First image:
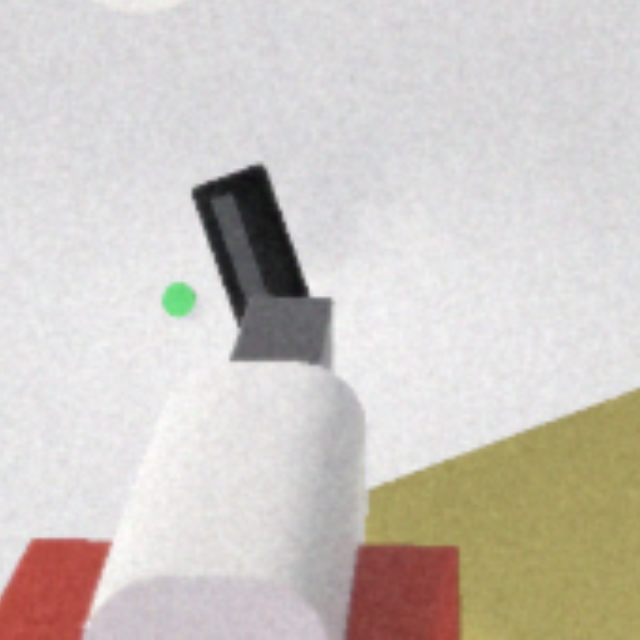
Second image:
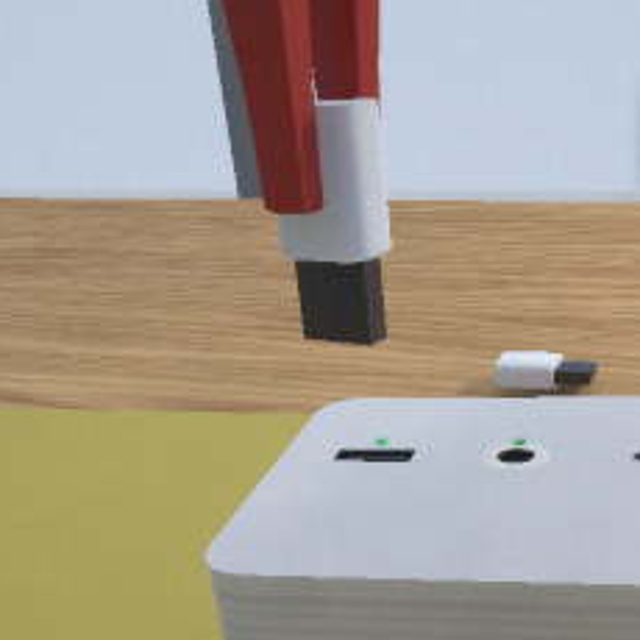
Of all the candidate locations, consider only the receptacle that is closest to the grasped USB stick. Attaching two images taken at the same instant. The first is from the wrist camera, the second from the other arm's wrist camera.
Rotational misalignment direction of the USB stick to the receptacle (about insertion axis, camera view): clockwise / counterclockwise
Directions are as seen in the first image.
clockwise
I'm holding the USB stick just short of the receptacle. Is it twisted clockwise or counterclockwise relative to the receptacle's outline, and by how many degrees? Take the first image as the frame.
Clockwise, 21 degrees.
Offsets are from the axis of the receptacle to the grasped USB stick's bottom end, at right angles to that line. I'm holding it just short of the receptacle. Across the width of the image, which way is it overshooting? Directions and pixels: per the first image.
To the right.
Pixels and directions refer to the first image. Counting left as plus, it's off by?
-3.1 mm
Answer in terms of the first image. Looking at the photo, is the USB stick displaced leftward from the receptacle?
No
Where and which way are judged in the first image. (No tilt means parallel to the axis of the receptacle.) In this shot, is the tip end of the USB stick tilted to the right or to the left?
It's tilted to the right.
